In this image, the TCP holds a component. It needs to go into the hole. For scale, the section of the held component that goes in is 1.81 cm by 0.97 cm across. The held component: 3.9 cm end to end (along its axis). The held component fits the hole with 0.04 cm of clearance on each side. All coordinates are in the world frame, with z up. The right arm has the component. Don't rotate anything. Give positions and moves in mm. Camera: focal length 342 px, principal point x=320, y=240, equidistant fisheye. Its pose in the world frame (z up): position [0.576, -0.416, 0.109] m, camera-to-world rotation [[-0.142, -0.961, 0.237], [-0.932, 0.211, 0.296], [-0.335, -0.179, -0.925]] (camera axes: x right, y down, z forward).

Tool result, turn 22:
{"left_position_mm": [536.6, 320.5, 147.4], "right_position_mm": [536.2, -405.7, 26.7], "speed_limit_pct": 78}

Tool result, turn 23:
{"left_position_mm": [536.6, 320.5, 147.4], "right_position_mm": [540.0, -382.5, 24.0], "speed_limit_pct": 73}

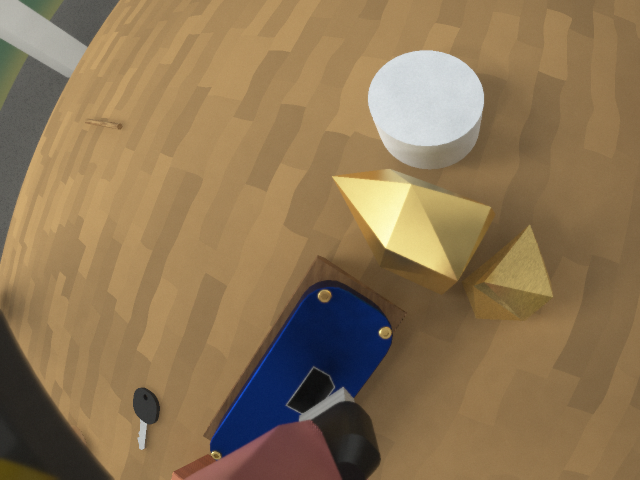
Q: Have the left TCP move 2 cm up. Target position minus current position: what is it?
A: [0.0, 0.0, 20.0]
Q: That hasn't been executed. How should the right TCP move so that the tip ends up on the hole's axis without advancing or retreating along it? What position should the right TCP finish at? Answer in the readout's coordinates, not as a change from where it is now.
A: [540.6, -376.7, 26.0]
